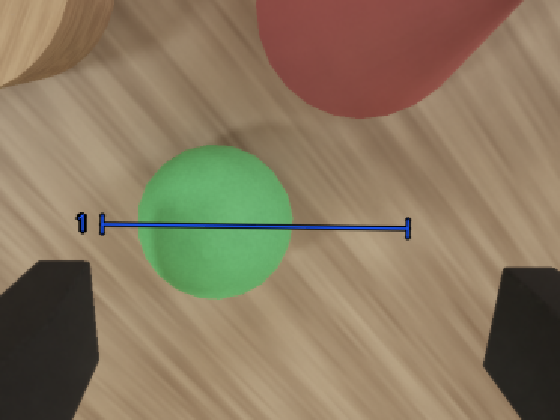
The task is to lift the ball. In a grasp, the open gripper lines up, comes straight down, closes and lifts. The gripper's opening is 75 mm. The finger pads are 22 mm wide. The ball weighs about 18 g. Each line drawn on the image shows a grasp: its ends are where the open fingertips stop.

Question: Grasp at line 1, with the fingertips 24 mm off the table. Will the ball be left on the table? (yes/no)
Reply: no
